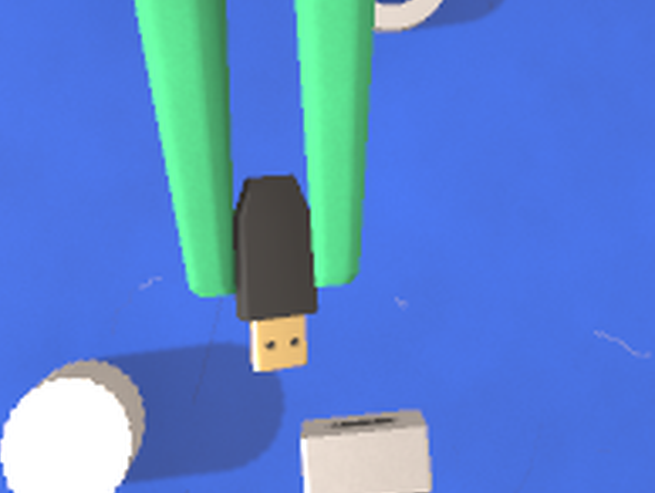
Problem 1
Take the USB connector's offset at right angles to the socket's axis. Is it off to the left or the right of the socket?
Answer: left
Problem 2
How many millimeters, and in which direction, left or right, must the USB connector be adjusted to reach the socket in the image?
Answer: 11.1 mm, right
